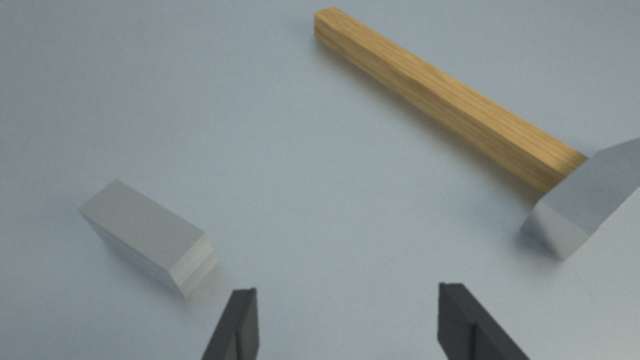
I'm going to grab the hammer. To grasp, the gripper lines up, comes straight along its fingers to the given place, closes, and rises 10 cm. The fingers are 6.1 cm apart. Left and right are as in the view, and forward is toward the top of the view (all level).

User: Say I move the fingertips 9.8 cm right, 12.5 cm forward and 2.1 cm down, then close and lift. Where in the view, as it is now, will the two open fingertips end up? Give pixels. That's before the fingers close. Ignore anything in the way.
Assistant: (451, 120) and (553, 118)

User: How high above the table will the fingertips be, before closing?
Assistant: 2.3 cm

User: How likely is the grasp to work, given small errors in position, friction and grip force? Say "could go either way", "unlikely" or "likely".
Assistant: unlikely
